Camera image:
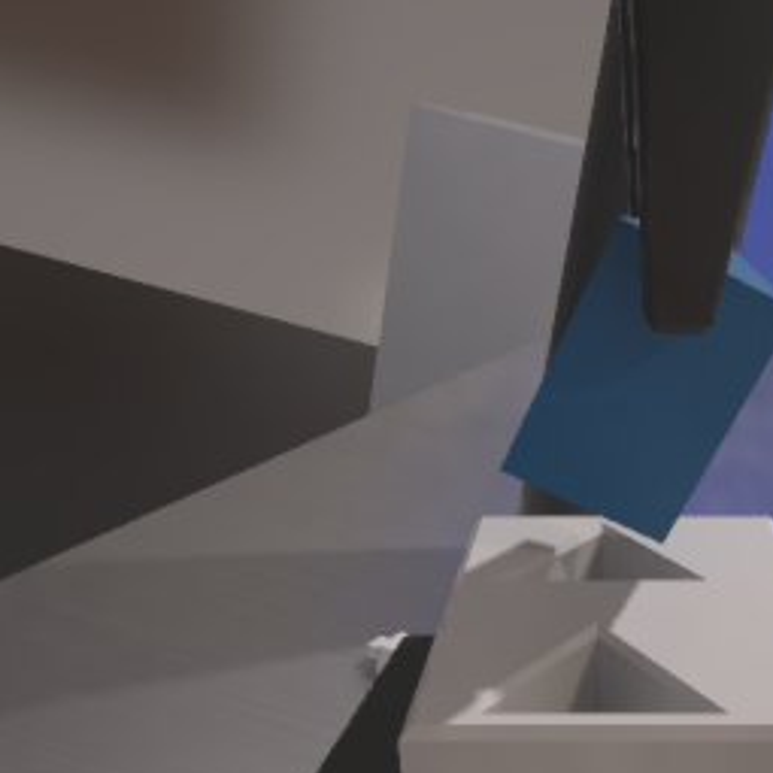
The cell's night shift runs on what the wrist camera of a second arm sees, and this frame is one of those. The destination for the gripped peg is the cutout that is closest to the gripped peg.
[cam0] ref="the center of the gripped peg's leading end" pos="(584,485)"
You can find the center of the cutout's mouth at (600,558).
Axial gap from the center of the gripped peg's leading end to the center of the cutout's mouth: 8.8 mm

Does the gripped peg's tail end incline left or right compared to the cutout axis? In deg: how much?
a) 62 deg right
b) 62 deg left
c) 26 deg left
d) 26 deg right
d

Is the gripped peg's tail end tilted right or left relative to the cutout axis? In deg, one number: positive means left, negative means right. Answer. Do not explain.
-26

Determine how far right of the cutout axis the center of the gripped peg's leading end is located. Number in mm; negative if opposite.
-2.0

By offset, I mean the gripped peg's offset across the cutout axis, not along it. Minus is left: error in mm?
-2.0 mm
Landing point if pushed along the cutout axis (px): (585,549)

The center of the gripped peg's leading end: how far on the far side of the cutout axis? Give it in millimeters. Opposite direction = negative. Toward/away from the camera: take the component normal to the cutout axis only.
4.0
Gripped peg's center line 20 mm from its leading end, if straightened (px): (581,331)

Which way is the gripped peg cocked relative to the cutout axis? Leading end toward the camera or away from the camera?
Away
